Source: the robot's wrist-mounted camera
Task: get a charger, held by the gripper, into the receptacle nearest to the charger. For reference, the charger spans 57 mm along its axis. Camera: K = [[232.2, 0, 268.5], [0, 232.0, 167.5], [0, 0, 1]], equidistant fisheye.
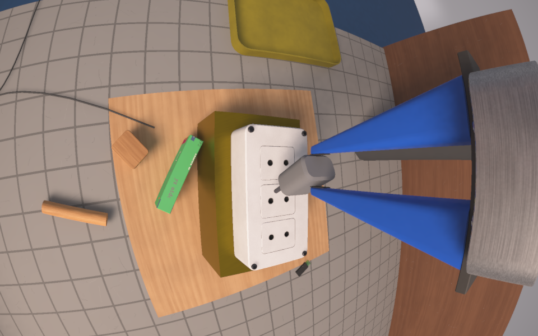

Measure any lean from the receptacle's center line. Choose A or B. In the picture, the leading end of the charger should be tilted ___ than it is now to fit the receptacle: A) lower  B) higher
B
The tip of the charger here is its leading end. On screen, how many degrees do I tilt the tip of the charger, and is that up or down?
23°, up
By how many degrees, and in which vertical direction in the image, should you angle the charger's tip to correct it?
23° up
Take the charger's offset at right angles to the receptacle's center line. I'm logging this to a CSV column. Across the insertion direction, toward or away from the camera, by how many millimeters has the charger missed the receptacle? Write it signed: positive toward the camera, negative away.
3
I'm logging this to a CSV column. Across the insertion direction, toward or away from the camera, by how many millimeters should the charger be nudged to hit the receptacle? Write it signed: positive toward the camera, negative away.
-3
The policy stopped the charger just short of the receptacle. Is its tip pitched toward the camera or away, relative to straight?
Its tip is pitched away from the camera.
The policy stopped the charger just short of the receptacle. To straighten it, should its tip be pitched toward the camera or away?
Its tip should be pitched toward the camera.
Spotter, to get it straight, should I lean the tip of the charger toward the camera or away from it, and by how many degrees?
Toward the camera, 7°
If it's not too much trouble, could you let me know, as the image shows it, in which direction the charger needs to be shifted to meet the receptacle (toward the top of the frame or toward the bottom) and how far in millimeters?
Toward the bottom of the frame, 10 mm
